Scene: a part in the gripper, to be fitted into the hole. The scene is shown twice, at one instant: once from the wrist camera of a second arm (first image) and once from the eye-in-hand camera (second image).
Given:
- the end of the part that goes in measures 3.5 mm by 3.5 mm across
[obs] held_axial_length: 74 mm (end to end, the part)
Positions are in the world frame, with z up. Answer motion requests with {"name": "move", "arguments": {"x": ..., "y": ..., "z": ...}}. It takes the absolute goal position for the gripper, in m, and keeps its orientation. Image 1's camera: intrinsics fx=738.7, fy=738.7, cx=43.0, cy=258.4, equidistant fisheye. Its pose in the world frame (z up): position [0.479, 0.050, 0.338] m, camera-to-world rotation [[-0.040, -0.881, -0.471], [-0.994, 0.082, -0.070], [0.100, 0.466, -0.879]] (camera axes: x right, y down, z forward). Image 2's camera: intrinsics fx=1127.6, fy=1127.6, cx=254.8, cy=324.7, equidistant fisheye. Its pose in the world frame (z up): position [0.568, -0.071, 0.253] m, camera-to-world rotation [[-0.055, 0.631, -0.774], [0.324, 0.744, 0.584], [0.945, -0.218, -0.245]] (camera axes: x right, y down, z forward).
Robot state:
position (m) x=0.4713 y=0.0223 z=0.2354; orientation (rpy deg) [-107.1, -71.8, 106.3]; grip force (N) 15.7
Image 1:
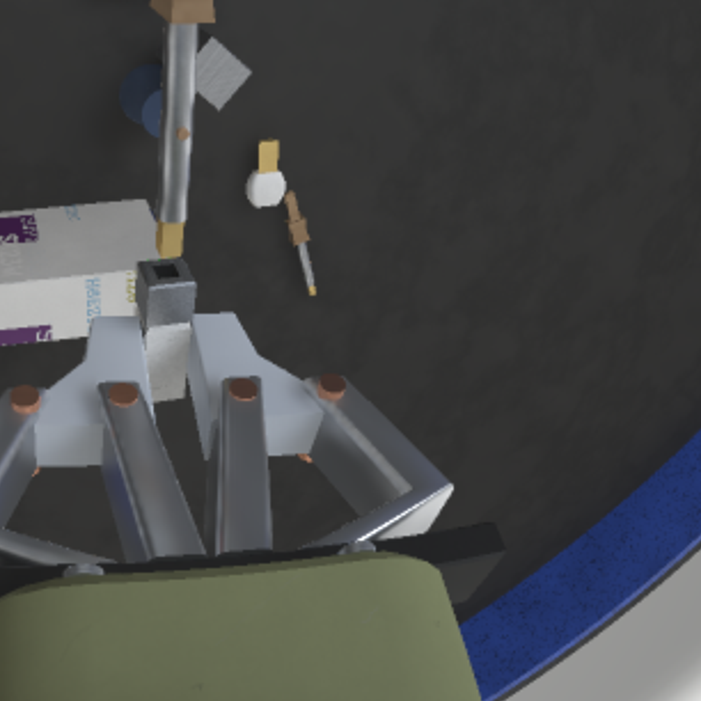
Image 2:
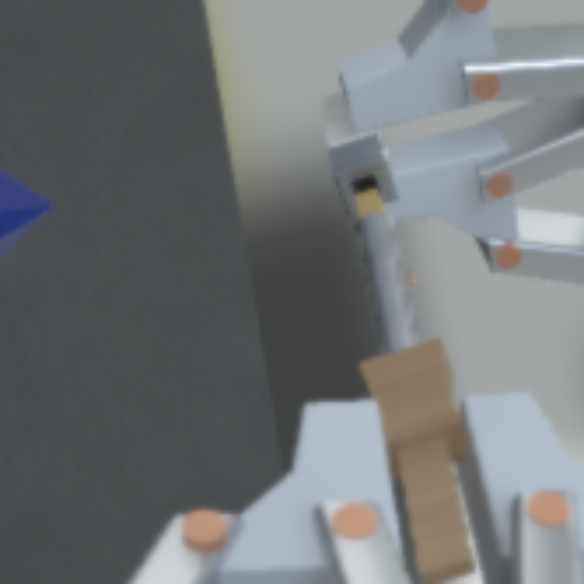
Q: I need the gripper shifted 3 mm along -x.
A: {"name": "move", "arguments": {"x": 0.4683, "y": 0.0223, "z": 0.2354}}
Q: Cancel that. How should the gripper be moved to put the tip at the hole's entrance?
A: {"name": "move", "arguments": {"x": 0.4674, "y": 0.0224, "z": 0.2350}}
